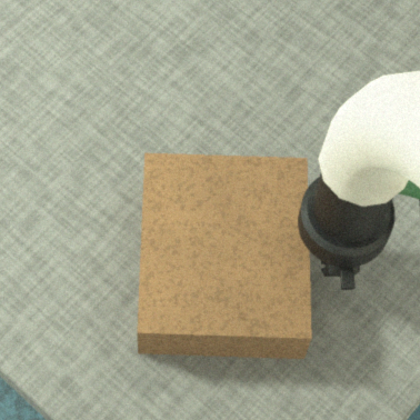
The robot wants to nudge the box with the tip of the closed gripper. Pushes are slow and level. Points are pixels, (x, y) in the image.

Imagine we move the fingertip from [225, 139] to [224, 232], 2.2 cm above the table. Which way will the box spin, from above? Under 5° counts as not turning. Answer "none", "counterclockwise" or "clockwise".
none

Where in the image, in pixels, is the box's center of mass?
[223, 254]
